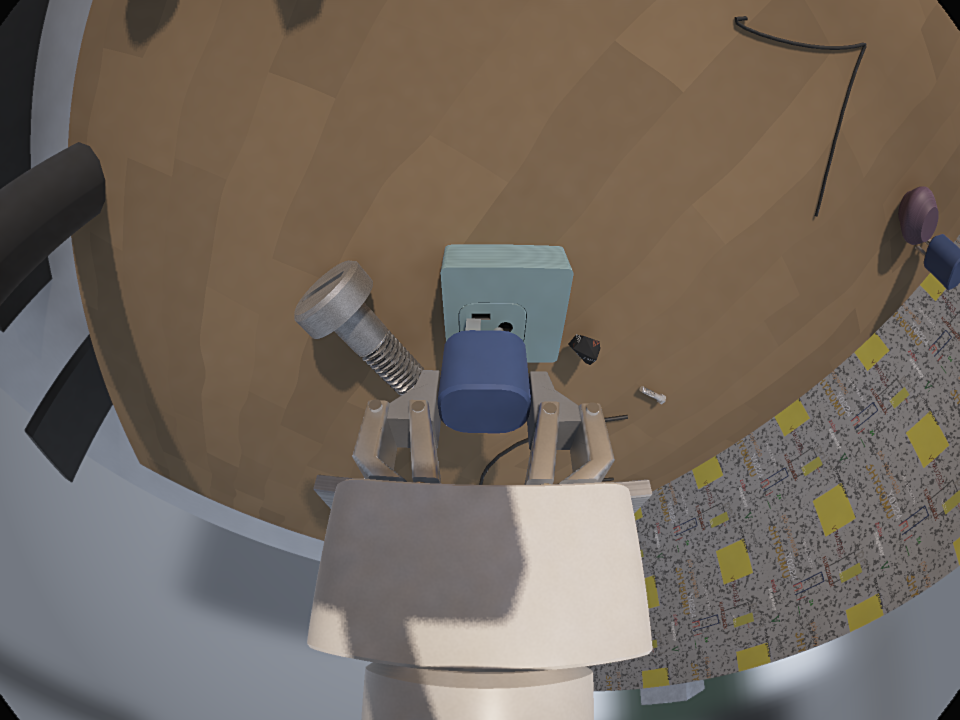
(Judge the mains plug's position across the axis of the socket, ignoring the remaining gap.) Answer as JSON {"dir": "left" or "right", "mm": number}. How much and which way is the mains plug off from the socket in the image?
{"dir": "left", "mm": 3.3}
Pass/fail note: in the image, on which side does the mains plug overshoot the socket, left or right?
Left
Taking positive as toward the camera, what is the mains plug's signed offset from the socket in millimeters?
-1.1 mm
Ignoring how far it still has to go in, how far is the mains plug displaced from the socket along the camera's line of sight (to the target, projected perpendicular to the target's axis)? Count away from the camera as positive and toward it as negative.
+1.1 mm
